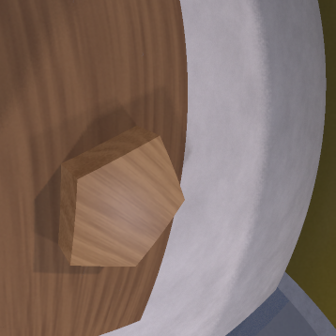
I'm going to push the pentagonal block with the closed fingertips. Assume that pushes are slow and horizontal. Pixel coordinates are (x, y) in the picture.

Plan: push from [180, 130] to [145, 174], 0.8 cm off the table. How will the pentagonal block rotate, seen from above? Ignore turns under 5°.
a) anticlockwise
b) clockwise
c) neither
c
